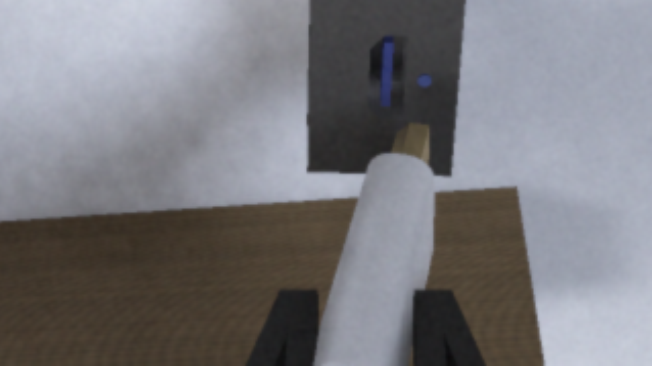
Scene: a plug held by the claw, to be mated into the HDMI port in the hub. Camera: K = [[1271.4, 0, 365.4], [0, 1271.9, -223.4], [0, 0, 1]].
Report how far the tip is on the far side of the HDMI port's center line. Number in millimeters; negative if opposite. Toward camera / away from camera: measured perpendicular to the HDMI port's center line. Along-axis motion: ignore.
+6
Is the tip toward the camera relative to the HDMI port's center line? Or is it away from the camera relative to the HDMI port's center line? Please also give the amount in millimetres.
away, 6 mm
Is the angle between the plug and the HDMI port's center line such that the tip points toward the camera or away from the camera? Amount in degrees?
away, 1 degree
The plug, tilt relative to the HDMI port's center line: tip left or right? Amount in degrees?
right, 12 degrees
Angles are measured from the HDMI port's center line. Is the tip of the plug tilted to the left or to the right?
The tip is tilted to the right.
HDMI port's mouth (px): (387, 78)
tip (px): (412, 163)
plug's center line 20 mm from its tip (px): (385, 269)
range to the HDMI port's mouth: 18.8 cm
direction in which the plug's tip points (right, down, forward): [0.20, -0.39, 0.90]
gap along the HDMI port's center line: 11 mm
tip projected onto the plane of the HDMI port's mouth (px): (410, 112)
